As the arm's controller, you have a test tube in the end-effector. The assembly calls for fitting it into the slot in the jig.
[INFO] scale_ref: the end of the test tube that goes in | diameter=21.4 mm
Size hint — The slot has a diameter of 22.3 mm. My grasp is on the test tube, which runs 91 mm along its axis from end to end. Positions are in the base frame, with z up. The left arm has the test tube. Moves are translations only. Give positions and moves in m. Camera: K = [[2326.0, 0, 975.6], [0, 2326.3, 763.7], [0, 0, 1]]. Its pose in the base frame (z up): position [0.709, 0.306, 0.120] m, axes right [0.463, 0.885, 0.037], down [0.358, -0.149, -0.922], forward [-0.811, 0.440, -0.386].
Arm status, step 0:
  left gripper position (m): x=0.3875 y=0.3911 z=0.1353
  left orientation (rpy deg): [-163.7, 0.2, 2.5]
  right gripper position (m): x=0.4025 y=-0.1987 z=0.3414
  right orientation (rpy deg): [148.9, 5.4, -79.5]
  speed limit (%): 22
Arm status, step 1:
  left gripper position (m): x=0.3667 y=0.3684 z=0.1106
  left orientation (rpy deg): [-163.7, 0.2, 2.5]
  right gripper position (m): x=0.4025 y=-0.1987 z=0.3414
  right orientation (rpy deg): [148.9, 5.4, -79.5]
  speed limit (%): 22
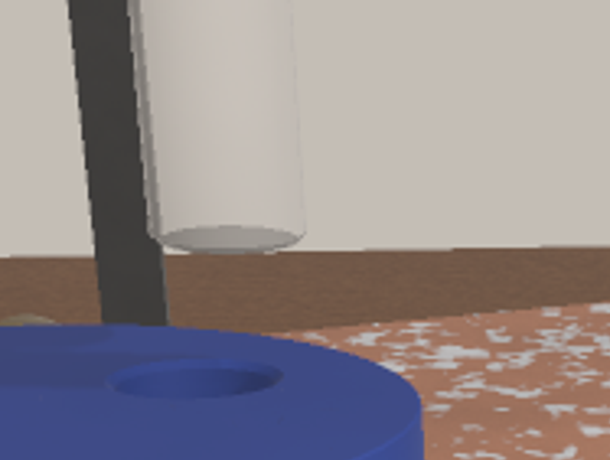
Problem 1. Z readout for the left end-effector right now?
0.1106

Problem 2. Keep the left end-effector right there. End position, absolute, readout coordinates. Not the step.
x=0.3667 y=0.3684 z=0.1106
